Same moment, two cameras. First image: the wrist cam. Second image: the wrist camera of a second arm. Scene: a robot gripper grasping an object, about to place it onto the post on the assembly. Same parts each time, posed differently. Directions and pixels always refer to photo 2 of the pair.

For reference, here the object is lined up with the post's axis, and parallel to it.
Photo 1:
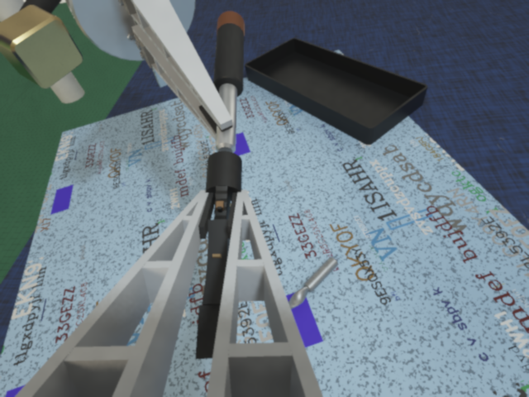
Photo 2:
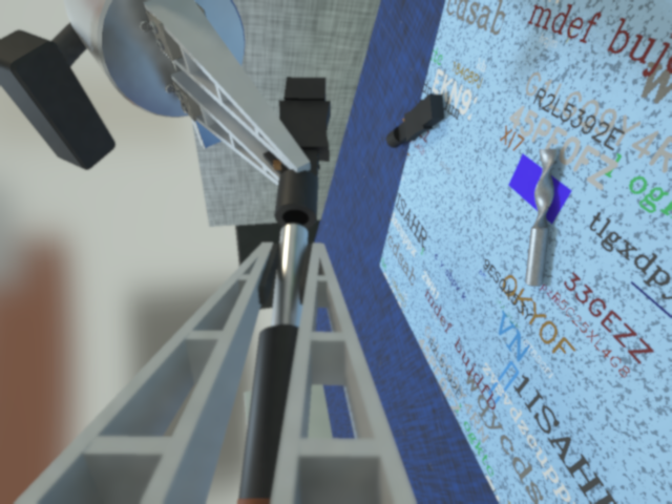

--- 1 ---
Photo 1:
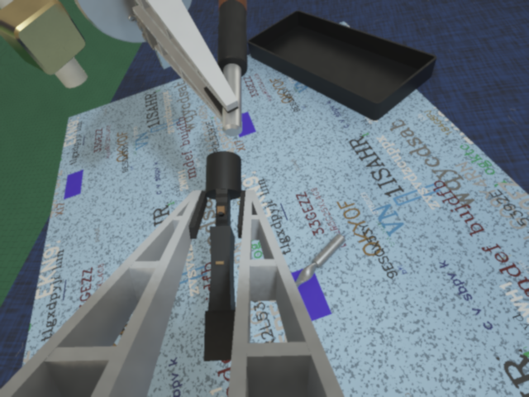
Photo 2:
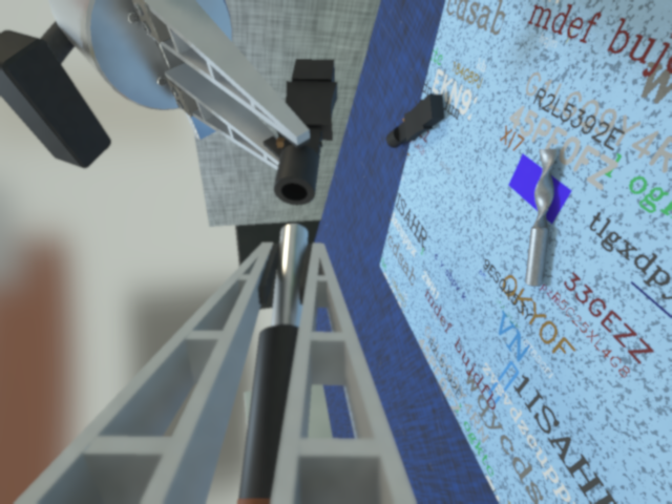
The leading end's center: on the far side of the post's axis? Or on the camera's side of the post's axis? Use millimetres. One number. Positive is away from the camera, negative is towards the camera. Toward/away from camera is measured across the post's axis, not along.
-3.5
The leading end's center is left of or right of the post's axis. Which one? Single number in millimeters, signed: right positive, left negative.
-1.4
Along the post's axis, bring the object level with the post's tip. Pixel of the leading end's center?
[291, 223]

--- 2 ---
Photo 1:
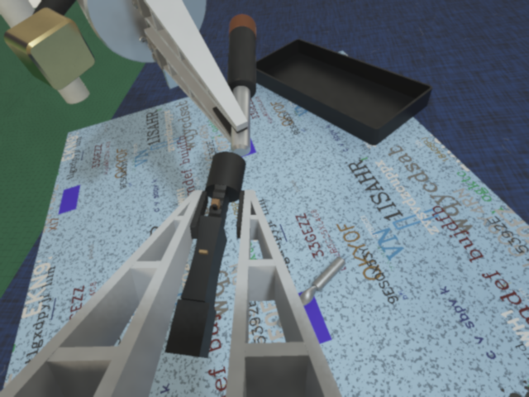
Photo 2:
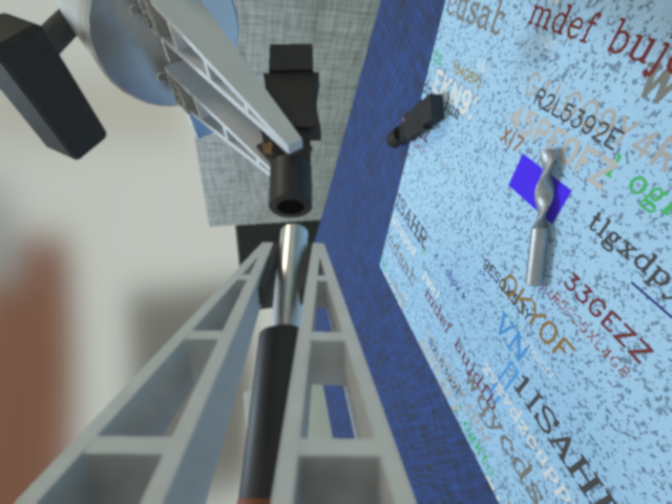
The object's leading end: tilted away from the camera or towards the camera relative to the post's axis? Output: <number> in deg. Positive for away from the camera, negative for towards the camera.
7.4
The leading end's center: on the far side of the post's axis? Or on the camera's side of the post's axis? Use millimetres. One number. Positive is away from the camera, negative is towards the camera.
-4.8
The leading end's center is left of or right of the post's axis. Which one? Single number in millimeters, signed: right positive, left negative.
-2.2
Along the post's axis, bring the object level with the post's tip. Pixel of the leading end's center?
[289, 220]

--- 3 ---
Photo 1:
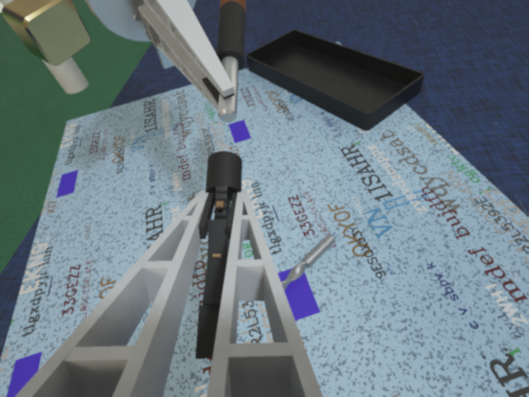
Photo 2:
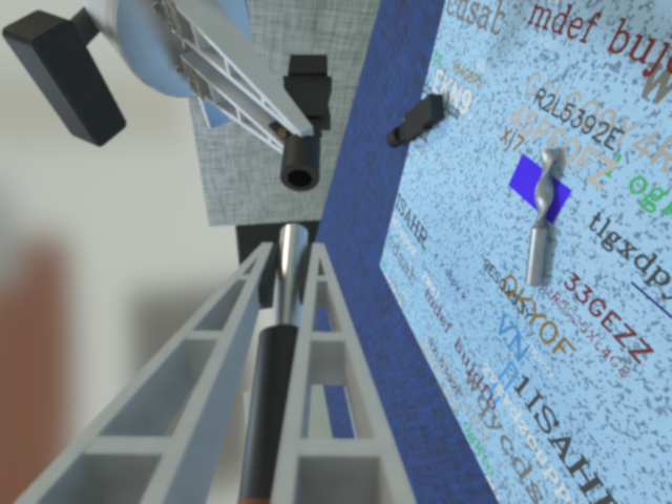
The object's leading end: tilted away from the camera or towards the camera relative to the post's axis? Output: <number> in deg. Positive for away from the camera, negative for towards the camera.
-0.3
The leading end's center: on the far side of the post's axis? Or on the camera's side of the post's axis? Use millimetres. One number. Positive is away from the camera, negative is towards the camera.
-0.2
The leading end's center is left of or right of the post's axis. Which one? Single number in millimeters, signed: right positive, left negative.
0.2
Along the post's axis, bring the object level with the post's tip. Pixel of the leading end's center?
[295, 229]
